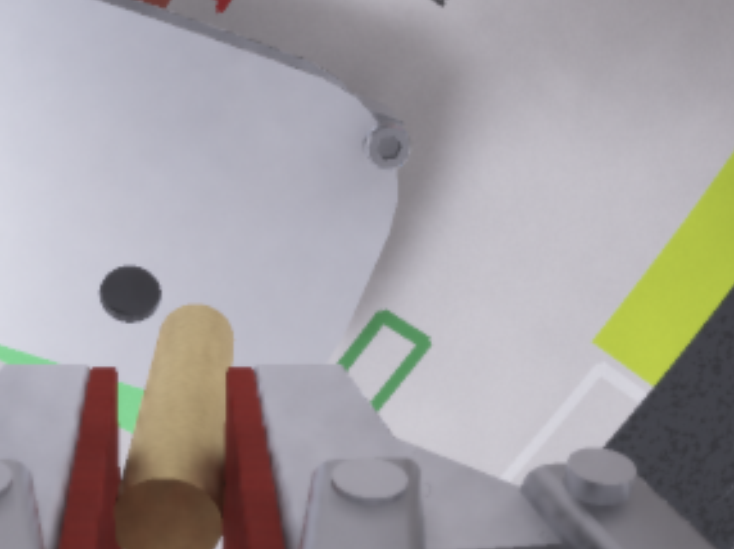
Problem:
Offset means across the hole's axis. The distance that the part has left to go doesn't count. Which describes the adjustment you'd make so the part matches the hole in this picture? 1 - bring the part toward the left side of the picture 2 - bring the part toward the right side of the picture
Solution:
1
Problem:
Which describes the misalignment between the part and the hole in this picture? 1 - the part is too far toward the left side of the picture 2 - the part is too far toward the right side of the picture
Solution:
2
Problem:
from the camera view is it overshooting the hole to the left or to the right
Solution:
to the right
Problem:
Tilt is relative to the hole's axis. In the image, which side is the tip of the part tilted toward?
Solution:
Right
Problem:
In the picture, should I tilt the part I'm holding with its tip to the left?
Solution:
Yes
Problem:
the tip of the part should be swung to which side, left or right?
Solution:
left
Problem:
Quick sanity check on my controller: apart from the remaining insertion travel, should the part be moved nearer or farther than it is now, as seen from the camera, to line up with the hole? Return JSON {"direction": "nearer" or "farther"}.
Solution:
{"direction": "farther"}
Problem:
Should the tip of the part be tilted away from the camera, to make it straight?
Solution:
No
